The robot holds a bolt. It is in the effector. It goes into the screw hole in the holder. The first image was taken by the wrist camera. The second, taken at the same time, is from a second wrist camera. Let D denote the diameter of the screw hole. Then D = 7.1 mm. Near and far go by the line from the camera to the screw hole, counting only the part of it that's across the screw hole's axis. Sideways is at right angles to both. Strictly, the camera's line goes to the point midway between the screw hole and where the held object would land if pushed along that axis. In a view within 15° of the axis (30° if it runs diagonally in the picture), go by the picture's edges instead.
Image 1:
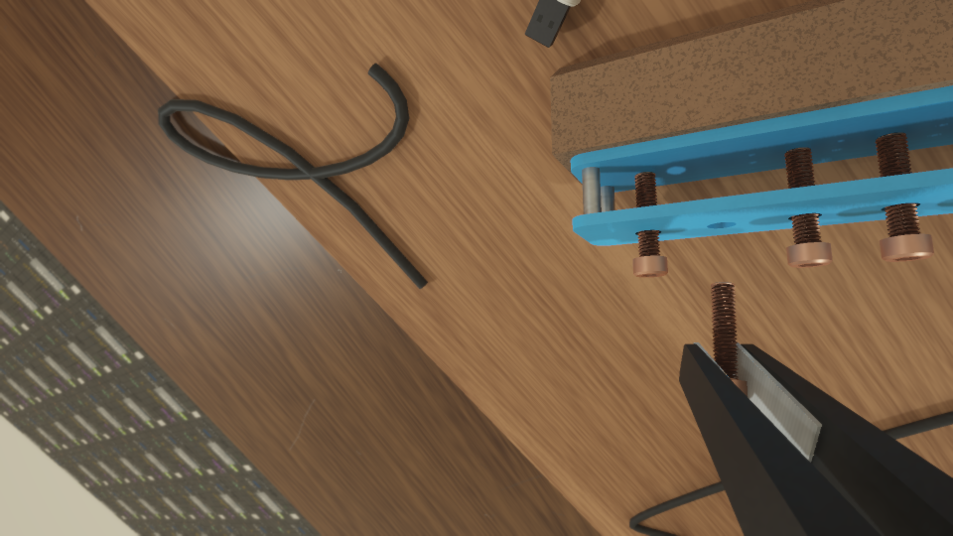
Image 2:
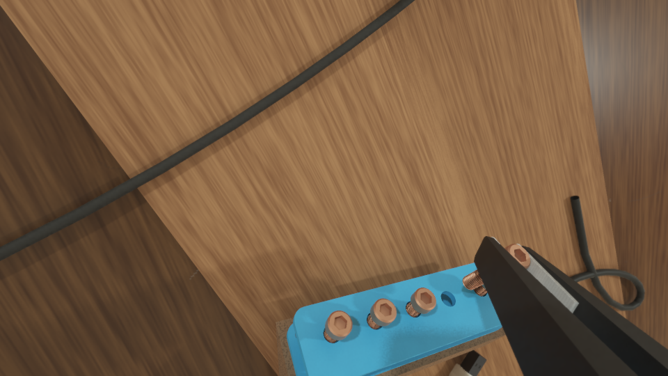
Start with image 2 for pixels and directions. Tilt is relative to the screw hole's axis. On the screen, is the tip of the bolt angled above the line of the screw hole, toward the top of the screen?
Yes
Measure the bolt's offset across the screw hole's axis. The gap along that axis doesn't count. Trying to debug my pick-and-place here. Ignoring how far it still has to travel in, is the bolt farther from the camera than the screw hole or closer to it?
Farther
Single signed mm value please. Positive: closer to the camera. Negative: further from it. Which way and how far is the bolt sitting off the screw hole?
-0.9
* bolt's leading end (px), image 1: (722, 284)
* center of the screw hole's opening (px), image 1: (721, 225)
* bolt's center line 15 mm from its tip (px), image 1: (724, 340)
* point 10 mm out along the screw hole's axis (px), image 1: (724, 261)
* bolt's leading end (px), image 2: (468, 283)
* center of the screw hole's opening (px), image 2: (448, 298)
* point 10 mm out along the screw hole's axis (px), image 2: (459, 289)
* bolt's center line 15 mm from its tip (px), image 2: (492, 270)
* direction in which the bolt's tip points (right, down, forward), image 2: [-0.31, 0.54, 0.78]
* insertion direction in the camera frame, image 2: [-0.24, 0.62, 0.75]
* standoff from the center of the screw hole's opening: 15.9 mm
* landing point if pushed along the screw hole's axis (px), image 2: (449, 298)
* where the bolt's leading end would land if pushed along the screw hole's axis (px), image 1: (718, 225)
